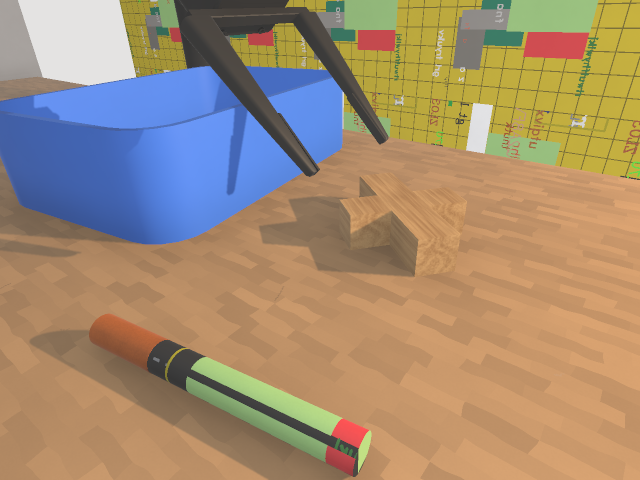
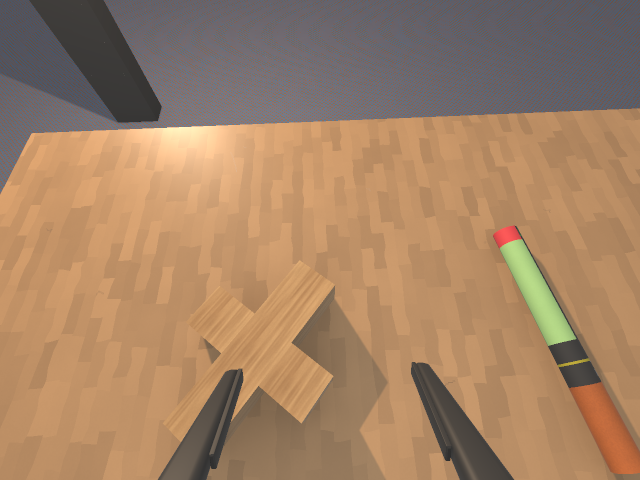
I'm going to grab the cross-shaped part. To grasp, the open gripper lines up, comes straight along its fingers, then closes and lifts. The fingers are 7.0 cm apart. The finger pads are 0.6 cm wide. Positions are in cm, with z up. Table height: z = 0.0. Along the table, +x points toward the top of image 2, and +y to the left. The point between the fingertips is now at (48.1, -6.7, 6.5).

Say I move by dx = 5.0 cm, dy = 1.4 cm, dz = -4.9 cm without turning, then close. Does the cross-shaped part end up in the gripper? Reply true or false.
false

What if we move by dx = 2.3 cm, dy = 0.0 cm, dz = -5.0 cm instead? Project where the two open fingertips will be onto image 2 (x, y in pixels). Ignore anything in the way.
(267, 341) and (386, 336)

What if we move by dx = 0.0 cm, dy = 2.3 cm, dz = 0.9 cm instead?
(179, 371) and (356, 365)
